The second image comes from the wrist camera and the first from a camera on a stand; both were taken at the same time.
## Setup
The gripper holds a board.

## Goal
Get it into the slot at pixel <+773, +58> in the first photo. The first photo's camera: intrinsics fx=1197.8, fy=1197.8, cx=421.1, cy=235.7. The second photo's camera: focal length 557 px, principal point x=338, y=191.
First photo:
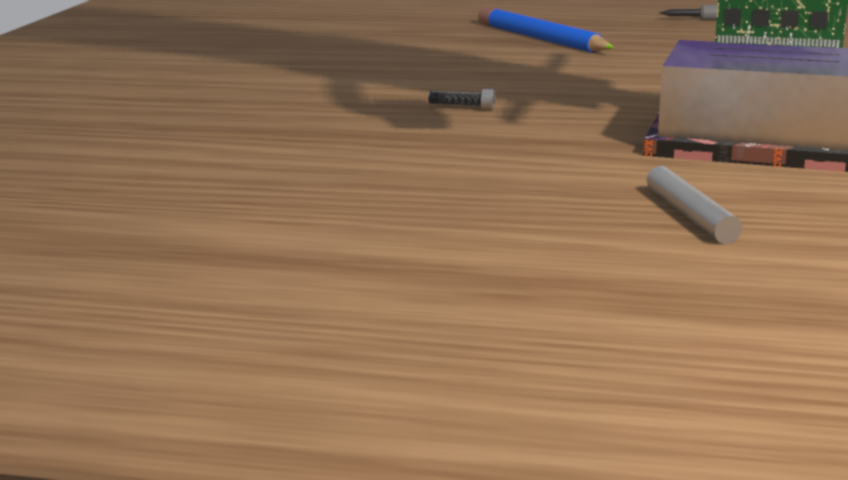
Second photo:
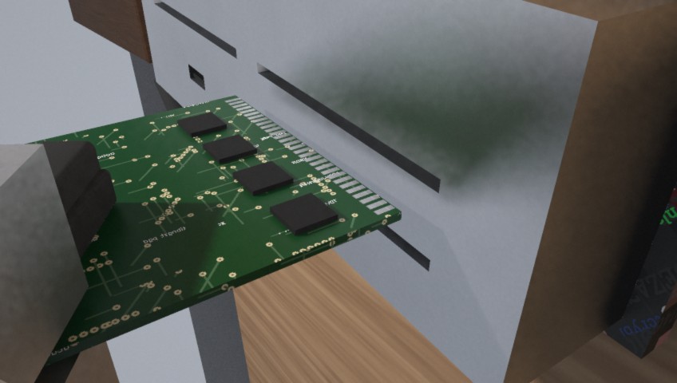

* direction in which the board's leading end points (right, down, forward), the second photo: [0.83, -0.29, 0.48]
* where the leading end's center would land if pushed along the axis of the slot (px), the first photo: x=777, y=56
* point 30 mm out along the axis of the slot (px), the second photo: x=187, y=155
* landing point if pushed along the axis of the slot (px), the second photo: x=326, y=138

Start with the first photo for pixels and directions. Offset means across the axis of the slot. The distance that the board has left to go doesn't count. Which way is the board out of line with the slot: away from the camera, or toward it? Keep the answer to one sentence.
It is out of line away from the camera.

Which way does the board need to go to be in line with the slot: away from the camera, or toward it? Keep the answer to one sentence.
It needs to go toward the camera.
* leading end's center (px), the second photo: x=303, y=145
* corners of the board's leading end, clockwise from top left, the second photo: x=238, y=96, x=398, y=208, x=397, y=216, x=238, y=102
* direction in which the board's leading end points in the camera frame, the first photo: [0.02, 0.93, 0.37]
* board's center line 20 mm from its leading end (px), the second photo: x=211, y=172
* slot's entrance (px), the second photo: x=330, y=115

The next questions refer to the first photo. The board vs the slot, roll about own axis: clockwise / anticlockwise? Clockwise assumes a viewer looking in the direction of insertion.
anticlockwise

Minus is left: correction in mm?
-1.8 mm

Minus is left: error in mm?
1.8 mm
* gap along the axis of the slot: 5.6 mm
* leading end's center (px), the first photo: x=778, y=45

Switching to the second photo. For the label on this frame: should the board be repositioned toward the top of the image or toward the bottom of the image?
Top

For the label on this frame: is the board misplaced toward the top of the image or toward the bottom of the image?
Bottom

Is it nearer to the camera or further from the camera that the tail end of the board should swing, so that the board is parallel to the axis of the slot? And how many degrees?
0°
